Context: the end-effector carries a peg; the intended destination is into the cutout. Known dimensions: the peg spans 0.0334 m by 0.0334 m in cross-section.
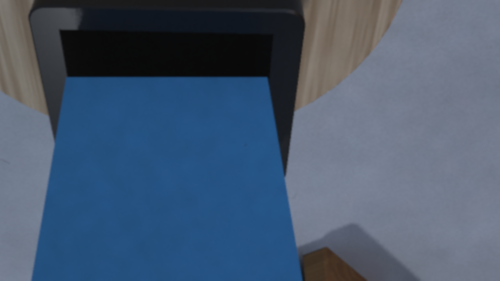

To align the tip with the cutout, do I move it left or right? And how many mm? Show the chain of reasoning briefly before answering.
Tip at (166, 138), cutout at (168, 105)
Gap along the axis ≈ 4.4 mm
Pushed straight in, it lands at (168, 120)
Its miss has a component of 1.5 px right
Scale that way ≈ 5.37 px/mm
Offset = 1.5 / 5.37 = 0.3 mm
=> 0.3 mm left
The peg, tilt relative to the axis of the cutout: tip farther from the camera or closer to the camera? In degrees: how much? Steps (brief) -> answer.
Tip at (166, 138)
20 mm back along its center line: (166, 235)
If it were straight, that would be at (157, 236)
The difference has a component of 1.6 px closer to the camera
At about 3.5 px/mm, that's 1.6 / 3.5 = 0.5 mm
Its back end leans asin(0.5 / 20) = 1° that way, so its tip points farther from the camera
=> 1° farther
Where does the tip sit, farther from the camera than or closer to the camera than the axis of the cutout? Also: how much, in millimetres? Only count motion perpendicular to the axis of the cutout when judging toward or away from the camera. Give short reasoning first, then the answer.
Tip at (166, 138), cutout at (168, 105)
Gap along the axis ≈ 4.4 mm
Pushed straight in, it lands at (168, 120)
Its miss has a component of 14.7 px farther from the camera
Scale that way ≈ 3.62 px/mm
Offset = 14.7 / 3.62 = 4.1 mm
=> 4.1 mm farther
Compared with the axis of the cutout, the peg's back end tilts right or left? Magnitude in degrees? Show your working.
Tip at (166, 138)
20 mm back along its center line: (166, 235)
If it were straight, that would be at (157, 236)
The difference has a component of 8.7 px right
At about 6.28 px/mm, that's 8.7 / 6.28 = 1.4 mm
Its back end leans asin(1.4 / 20) = 4° that way, so its tip points left
=> 4° right
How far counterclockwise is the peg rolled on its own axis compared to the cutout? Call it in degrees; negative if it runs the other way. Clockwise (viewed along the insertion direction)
-2
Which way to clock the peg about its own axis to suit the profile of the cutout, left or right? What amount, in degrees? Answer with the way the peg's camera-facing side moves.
2° left
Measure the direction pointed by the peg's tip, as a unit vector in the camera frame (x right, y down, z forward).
[0.00, -0.61, 0.79]
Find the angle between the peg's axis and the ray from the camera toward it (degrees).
49
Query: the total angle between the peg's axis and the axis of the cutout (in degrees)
4
